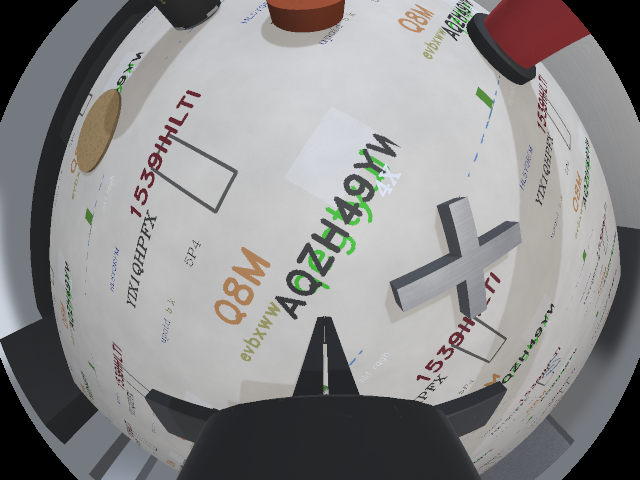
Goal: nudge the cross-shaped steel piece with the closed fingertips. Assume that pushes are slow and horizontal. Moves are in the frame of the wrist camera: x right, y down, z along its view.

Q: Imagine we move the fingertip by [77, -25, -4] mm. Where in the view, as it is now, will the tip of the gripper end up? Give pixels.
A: [441, 276]

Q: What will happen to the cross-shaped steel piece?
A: It slides along with almost no turn.
